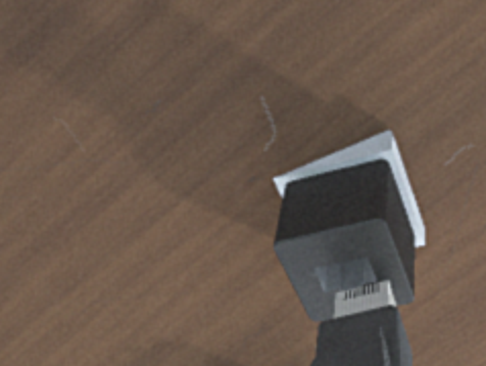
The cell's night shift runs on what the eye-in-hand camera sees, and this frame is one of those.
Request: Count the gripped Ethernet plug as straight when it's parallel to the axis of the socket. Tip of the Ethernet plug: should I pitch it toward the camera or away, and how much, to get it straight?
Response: Toward, 11°

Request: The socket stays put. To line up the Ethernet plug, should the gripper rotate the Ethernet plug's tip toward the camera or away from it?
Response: Rotate the tip 11° toward the camera.

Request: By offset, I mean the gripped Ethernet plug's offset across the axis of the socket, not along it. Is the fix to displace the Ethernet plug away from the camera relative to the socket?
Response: No

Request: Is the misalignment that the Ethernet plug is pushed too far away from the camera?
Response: Yes

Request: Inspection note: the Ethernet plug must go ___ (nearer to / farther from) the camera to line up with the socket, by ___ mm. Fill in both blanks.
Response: Nearer to, 4.1 mm

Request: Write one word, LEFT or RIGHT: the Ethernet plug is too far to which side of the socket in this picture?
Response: RIGHT

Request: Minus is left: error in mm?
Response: 4.9 mm
